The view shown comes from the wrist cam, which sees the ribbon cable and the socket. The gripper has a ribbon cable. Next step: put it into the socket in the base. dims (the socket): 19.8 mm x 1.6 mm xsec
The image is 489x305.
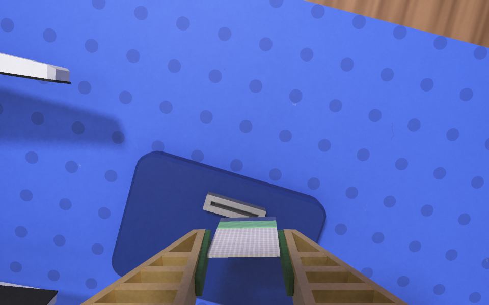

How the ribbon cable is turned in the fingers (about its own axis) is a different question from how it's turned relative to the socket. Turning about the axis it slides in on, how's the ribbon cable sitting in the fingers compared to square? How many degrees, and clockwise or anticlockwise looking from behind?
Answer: 3 degrees anticlockwise

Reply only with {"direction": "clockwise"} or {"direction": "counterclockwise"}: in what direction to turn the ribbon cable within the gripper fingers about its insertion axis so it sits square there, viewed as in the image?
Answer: {"direction": "clockwise"}

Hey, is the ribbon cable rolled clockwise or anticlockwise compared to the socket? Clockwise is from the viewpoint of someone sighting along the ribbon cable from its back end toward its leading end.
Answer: Anticlockwise

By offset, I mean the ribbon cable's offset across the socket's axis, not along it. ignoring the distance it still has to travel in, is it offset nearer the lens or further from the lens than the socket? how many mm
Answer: nearer the lens, 2 mm

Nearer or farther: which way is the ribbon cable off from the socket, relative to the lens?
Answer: Nearer

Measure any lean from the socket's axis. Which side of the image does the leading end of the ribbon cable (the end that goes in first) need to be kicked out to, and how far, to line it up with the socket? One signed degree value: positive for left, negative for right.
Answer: 3°
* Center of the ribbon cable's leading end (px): [248, 218]
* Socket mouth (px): [234, 210]
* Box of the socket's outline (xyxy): [210, 201, 258, 219]
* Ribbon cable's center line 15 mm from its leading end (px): [245, 235]
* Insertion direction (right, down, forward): [0.00, -0.14, 0.99]
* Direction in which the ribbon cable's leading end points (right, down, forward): [0.06, -0.12, 0.99]
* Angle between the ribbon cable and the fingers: 9°
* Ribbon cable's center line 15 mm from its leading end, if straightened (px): [248, 236]
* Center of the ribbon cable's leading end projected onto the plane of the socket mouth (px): [247, 205]
